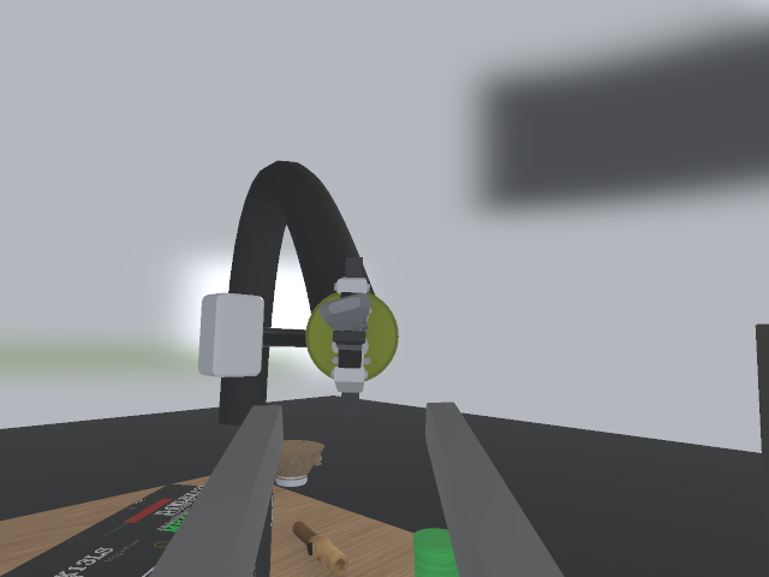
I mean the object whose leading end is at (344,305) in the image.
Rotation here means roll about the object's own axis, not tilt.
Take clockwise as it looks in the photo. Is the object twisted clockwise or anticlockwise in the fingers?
Anticlockwise

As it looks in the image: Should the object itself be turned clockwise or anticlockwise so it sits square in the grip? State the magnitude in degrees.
Clockwise, 16°

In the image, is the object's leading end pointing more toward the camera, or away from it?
Toward
